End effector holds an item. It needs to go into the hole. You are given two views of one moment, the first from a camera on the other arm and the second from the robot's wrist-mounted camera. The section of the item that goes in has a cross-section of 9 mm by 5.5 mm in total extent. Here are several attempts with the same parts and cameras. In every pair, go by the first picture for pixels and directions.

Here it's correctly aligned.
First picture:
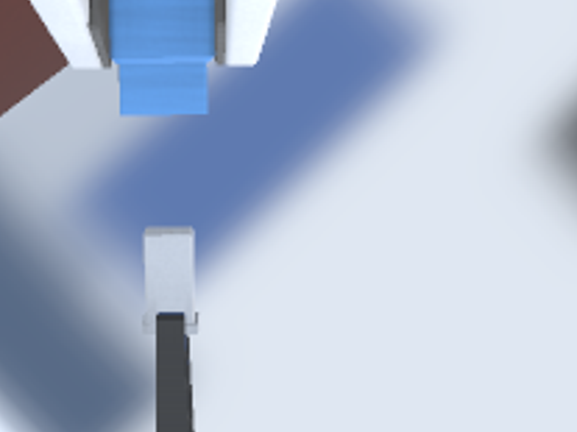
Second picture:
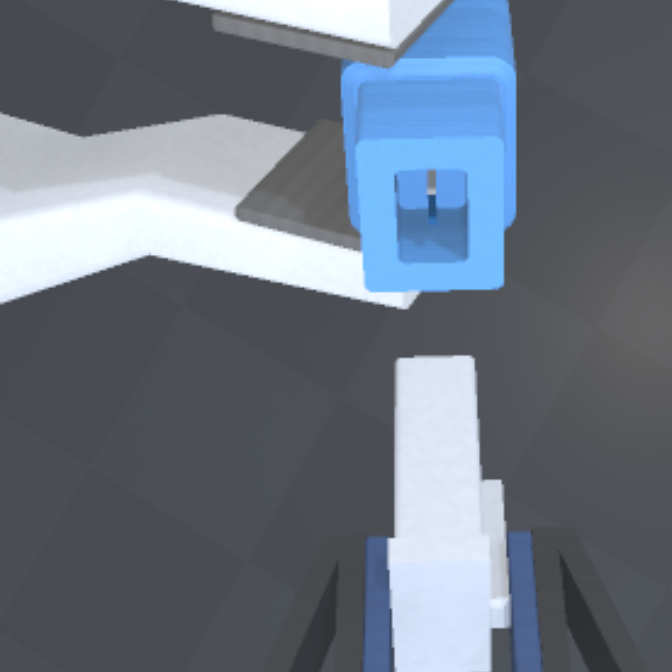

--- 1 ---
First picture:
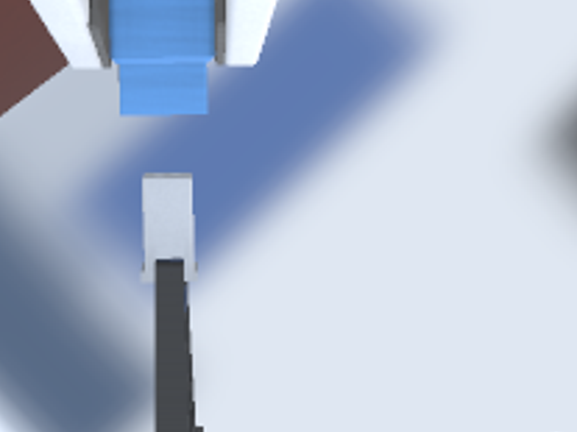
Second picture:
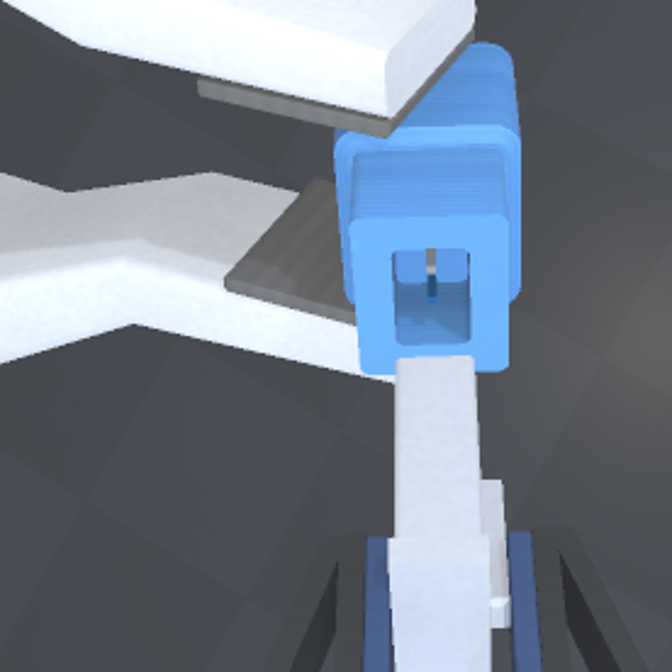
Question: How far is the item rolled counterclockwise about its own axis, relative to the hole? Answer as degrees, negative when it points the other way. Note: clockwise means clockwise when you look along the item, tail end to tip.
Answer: 0.0

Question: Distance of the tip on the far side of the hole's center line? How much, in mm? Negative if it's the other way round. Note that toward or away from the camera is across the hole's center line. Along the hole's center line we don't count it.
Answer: 0.2

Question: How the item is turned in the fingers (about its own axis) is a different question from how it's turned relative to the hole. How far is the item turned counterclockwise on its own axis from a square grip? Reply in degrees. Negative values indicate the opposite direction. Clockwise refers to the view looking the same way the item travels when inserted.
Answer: 0.2
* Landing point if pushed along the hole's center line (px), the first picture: (165, 110)

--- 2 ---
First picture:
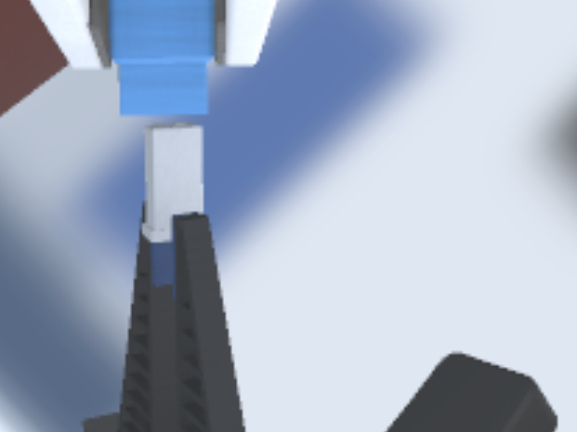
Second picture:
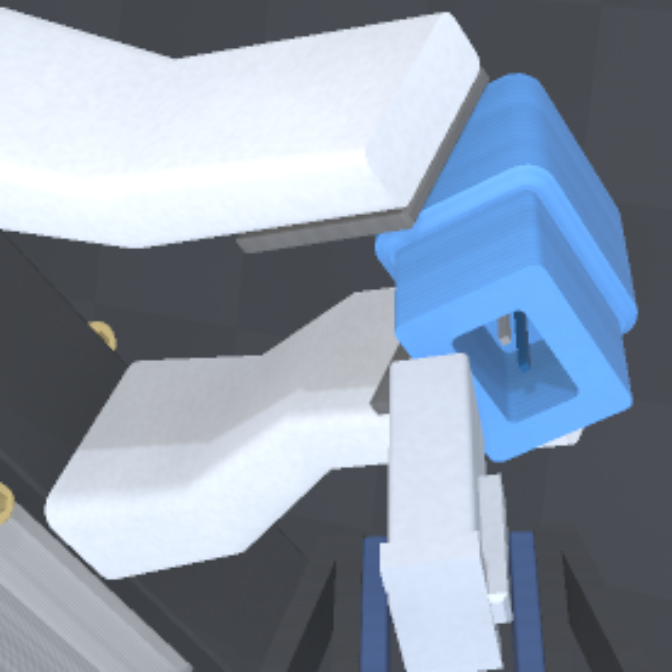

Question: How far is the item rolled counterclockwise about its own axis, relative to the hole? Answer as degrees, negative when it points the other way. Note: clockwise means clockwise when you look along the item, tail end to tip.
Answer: -21.1

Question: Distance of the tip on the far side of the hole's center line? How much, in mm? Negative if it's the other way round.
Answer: -5.7

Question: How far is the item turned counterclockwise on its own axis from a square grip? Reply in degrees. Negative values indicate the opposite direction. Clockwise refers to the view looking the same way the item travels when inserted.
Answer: 7.4
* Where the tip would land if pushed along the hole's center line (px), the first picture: (172, 114)

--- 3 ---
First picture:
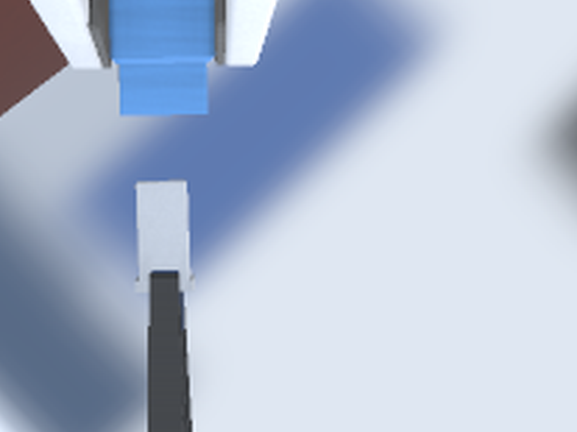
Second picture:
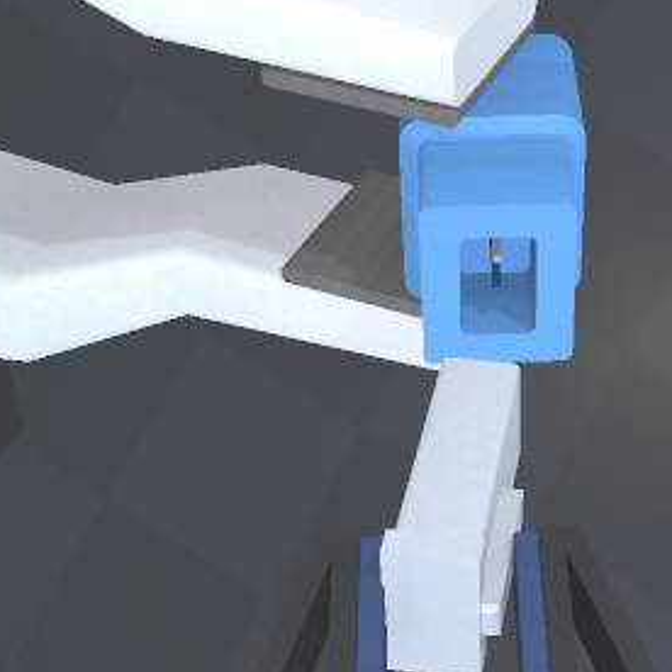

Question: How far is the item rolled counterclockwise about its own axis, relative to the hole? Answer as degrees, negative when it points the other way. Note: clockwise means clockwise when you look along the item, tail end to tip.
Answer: 0.0

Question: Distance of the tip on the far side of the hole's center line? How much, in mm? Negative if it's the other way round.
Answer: -1.7

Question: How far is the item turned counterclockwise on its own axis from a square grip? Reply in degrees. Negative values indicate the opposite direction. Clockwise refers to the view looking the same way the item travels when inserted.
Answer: -0.1
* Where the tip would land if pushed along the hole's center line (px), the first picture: (159, 112)
